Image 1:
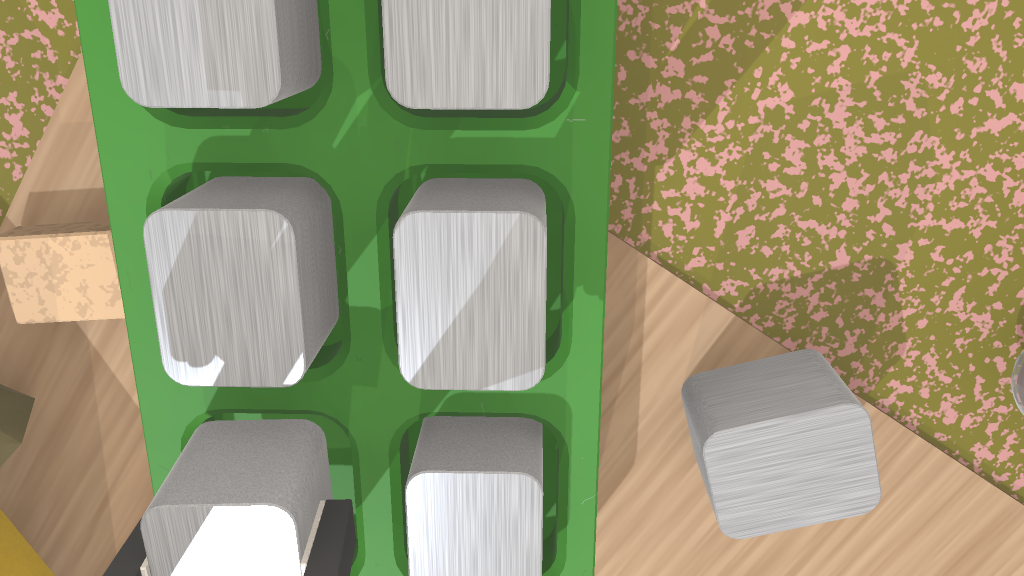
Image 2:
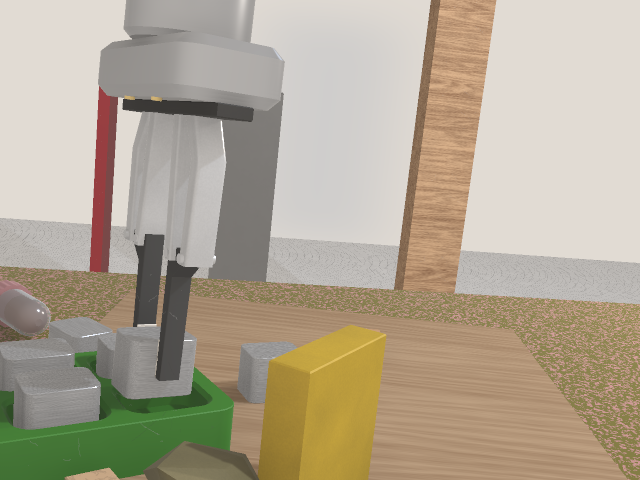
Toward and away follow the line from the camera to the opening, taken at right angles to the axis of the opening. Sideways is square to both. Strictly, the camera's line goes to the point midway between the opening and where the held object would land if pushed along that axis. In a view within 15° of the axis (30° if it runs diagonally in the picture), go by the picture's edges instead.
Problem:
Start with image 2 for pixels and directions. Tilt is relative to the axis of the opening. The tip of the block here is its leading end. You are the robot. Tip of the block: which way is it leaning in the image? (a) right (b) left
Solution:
b
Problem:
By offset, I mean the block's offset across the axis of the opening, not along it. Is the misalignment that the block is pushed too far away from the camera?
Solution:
No
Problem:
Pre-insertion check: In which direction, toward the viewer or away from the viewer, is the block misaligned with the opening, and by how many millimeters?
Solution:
Toward the viewer, 2.1 mm
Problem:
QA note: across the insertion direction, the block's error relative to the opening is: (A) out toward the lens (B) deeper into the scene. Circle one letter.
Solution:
A
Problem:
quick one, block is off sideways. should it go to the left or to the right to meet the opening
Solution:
to the right
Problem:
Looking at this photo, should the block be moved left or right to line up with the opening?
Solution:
It should be moved right.
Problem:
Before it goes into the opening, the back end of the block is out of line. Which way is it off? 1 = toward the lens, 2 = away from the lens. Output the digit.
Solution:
2
